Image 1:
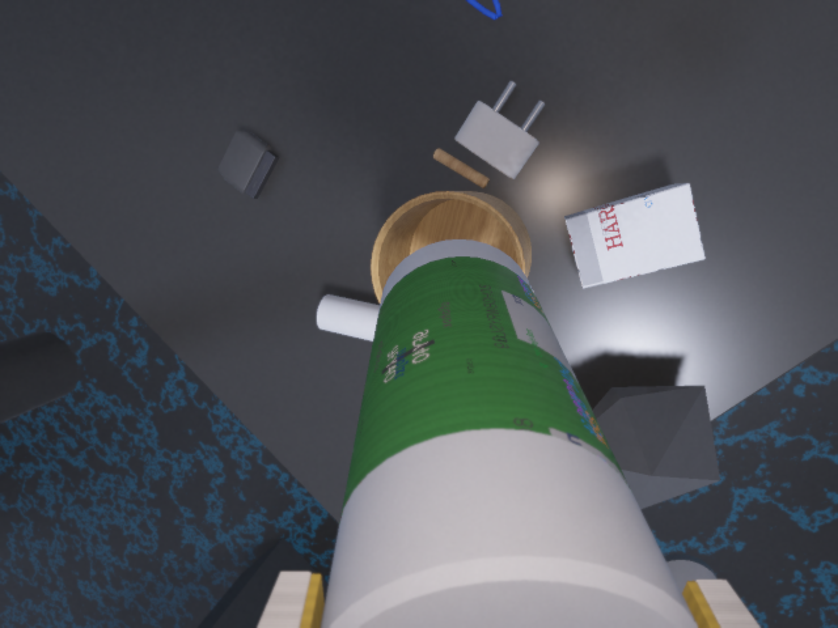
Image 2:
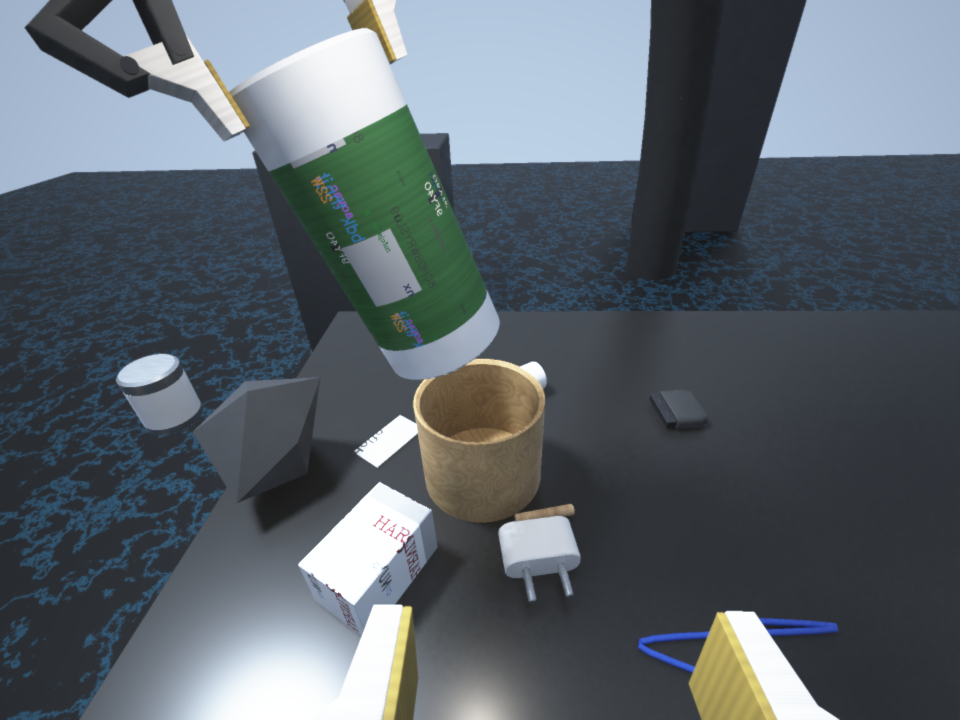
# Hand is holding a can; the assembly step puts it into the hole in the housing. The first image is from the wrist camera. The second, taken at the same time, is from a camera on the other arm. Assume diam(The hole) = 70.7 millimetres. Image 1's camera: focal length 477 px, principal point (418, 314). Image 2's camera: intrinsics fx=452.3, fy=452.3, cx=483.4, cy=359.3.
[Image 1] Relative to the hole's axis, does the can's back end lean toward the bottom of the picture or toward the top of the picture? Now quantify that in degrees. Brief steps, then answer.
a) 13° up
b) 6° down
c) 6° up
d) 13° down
Leading end at (456, 310)
50 mm back along its center line: (465, 382)
If it were straight, that would be at (424, 347)
The difference has a component of 33.8 px toward the bottom of the picture
At about 3.0 px/mm, that's 33.8 / 3.0 = 11.3 mm
Its back end leans asin(11.3 / 50) = 13° that way, so its leading end points toward the top of the picture
Final answer: d

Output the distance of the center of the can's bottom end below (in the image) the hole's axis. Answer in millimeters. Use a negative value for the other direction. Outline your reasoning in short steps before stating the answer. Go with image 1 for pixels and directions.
Leading end at (456, 310), hole at (444, 272)
Gap along the axis ≈ 39.4 mm
Pushed straight in, it lands at (471, 291)
Its miss has a component of 17.5 px toward the bottom of the picture
Scale that way ≈ 2.02 px/mm
Offset = 17.5 / 2.02 = 8.7 mm
Final answer: +8.7

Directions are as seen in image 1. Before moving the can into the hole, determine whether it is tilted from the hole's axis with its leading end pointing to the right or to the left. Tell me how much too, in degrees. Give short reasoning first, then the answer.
Leading end at (456, 310)
50 mm back along its center line: (465, 382)
If it were straight, that would be at (424, 347)
The difference has a component of 39.6 px to the right
At about 3.13 px/mm, that's 39.6 / 3.13 = 12.7 mm
Its back end leans asin(12.7 / 50) = 15° that way, so its leading end points to the left
Final answer: left, 15°
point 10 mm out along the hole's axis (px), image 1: (439, 276)
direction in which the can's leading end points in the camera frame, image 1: [0.01, -0.46, 0.89]
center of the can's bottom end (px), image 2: (446, 343)
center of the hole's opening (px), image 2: (479, 396)
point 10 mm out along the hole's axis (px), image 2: (478, 383)
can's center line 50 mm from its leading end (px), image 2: (403, 261)
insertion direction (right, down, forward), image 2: [0.03, 0.82, 0.58]
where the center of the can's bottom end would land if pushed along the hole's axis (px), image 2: (451, 399)
